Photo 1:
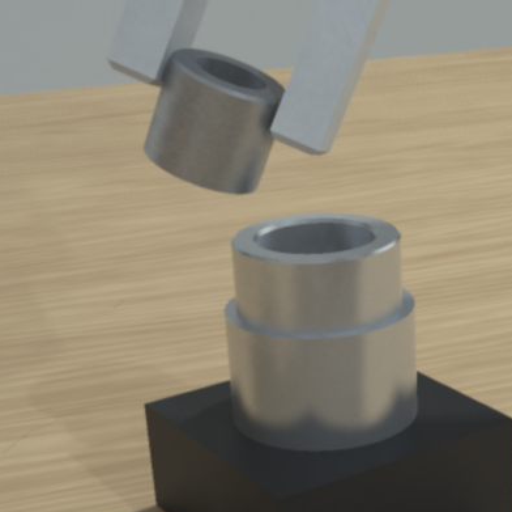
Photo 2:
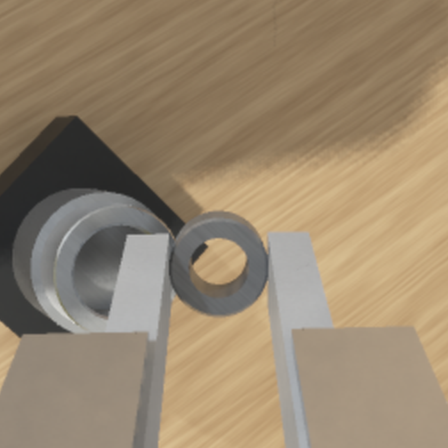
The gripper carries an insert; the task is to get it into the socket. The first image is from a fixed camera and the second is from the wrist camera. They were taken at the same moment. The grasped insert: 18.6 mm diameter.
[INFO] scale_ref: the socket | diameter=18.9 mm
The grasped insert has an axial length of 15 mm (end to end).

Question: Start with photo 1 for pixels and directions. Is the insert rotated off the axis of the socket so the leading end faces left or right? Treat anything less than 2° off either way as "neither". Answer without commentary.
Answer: Left
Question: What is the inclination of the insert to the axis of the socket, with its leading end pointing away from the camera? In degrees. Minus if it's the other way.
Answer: +6.1
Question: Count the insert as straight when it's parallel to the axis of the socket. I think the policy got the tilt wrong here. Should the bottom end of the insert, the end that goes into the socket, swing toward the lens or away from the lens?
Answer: toward
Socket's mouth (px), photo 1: (315, 235)
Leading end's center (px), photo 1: (201, 166)
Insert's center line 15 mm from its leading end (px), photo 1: (230, 74)
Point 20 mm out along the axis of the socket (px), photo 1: (308, 108)
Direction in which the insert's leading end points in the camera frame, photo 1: [-0.36, 0.81, 0.46]
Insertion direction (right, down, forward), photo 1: [0.03, 0.90, 0.44]
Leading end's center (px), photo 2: (218, 256)
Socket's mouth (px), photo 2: (119, 271)
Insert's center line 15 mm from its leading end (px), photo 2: (218, 268)
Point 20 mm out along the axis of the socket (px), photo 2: (152, 285)
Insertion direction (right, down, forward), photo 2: [-0.43, -0.05, 0.90]
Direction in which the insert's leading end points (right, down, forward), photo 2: [-0.04, -0.07, 1.00]
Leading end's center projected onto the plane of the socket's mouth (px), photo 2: (196, 250)
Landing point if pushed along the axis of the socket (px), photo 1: (208, 239)
